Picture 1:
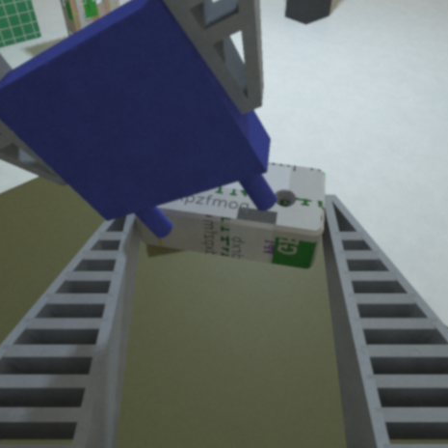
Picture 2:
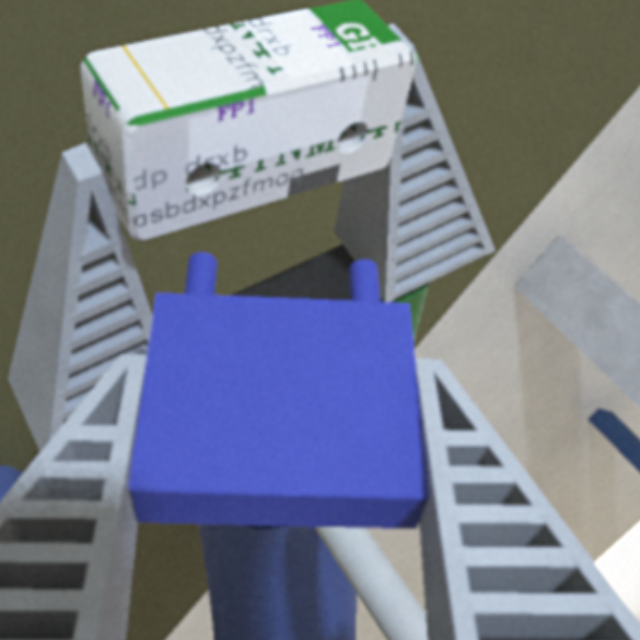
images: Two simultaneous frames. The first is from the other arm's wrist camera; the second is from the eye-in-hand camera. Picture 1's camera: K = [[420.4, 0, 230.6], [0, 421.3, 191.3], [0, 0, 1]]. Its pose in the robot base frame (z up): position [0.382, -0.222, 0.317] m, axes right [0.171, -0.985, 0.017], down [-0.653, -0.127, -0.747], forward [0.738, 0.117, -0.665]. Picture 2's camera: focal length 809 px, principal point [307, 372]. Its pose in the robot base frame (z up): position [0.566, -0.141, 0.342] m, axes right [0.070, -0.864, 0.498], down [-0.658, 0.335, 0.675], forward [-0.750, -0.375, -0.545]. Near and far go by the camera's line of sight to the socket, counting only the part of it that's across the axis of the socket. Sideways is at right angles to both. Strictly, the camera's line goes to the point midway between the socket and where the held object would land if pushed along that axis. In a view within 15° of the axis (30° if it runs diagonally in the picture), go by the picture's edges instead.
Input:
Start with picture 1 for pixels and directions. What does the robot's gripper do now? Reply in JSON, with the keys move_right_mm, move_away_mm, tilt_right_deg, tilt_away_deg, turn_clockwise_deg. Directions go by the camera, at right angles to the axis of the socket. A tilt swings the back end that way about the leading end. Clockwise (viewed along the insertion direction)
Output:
{"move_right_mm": 5.9, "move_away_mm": 18.1, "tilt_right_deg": 29, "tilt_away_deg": -7, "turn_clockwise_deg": 3}

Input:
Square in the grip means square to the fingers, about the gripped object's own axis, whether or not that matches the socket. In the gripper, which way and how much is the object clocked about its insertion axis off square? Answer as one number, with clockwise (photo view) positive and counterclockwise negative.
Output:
2°

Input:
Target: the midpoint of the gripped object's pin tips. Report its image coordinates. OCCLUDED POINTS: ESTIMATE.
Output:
[213, 218]

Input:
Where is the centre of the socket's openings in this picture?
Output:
[233, 190]

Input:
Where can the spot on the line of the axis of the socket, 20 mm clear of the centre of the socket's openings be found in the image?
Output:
[234, 142]

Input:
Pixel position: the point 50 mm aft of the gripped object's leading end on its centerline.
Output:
[86, 61]

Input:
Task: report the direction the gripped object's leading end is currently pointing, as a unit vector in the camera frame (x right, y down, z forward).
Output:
[0.48, 0.66, 0.58]

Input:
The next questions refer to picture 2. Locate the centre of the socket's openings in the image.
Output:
[281, 157]

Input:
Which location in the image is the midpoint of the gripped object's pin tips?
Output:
[283, 264]

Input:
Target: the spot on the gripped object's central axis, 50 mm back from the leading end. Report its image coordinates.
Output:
[279, 485]

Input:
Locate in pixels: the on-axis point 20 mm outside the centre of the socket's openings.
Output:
[336, 227]

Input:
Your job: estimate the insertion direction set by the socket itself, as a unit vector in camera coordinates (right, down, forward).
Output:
[-0.50, -0.74, 0.45]

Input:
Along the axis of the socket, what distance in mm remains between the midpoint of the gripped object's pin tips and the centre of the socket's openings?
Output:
9 mm

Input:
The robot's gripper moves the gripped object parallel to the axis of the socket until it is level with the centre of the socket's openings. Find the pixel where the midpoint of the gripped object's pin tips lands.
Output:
[261, 233]

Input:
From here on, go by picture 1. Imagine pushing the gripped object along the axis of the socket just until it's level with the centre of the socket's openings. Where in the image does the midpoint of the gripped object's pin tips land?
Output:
[214, 238]

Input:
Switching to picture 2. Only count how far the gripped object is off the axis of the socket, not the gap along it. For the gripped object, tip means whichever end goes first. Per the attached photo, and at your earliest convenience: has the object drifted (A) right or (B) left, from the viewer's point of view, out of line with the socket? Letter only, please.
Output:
B

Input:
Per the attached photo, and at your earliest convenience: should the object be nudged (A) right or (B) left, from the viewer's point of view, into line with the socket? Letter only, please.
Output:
A

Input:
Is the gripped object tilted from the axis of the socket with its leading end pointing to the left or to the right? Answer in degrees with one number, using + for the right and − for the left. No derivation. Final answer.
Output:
25

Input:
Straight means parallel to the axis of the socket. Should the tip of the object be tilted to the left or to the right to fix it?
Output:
The tip should be tilted to the left.
